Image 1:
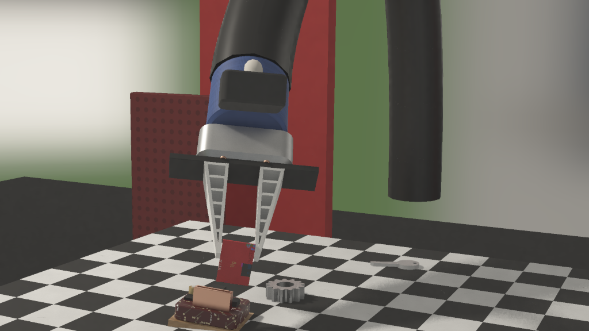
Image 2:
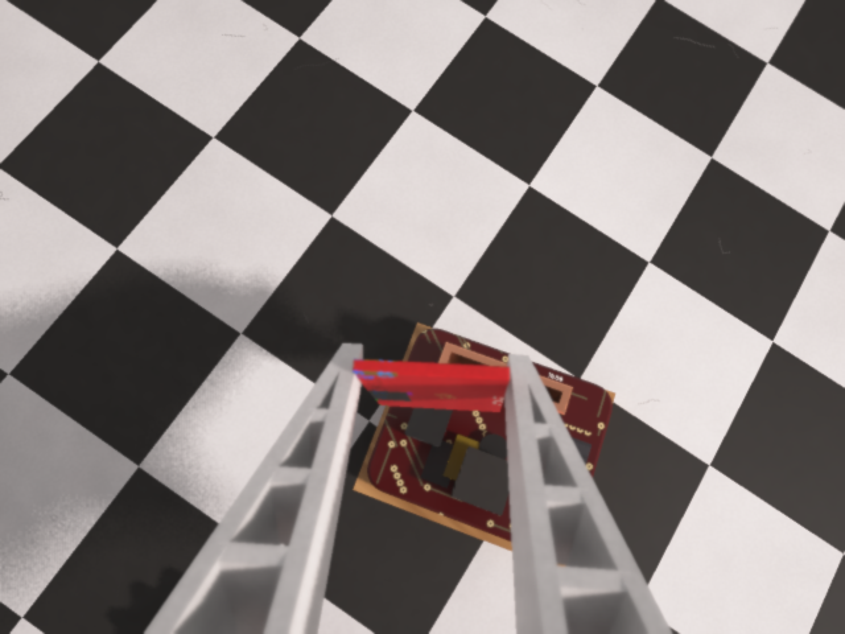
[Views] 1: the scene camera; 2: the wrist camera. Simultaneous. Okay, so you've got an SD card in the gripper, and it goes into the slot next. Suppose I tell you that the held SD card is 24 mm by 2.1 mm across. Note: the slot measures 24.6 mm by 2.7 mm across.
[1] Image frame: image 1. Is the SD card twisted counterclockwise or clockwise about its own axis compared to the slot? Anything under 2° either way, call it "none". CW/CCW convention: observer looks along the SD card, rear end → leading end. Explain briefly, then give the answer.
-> Across its leading end, its midline runs from (216, 280) to (248, 285)
Matched to the slot, that would run from (216, 279) to (247, 287)
So it's rolled about 16° counterclockwise
Answer: Counterclockwise
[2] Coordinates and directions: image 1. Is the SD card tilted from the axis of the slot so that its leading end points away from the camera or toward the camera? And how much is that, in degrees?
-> 1° away
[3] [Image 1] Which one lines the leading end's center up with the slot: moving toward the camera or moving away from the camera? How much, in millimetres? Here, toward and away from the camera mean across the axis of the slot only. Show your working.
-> Image 1: leading end at (232, 283), slot at (213, 289)
Image 2: leading end at (439, 403), slot at (504, 377)
Let g be the gap along the axis, d the offset away from image 1's camera, and s the offset to the right in image 1
s ≈ 13.1 mm
In image 1 it looks 5.3 mm out along the axis: 0.95 g + 0.32 d = 5.3
In image 2 it looks -11.6 mm out along the axis: 0.22 g - 0.84 d - 0.5 s = -11.6
Solving: g = 3.3 mm, d = 6.9 mm
Answer: 6.9 mm toward
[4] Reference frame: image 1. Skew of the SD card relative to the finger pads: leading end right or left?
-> Left
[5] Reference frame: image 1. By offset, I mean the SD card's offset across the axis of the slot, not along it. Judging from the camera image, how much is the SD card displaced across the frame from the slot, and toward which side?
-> 13.1 mm toward the right
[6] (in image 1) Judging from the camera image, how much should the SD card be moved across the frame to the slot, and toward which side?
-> 13.1 mm toward the left
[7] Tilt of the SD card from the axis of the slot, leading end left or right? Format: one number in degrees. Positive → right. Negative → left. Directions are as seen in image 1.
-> -4
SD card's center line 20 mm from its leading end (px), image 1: (236, 257)
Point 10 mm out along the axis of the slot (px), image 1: (214, 275)
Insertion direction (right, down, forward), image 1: [-0.11, 0.98, 0.17]
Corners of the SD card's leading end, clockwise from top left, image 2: (381, 395), (500, 401), (499, 412), (380, 405)
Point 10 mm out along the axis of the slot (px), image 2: (510, 368)
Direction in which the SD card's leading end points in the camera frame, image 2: [0.08, 0.29, 0.95]
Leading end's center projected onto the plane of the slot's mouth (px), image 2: (439, 405)
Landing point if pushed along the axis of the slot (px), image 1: (231, 287)
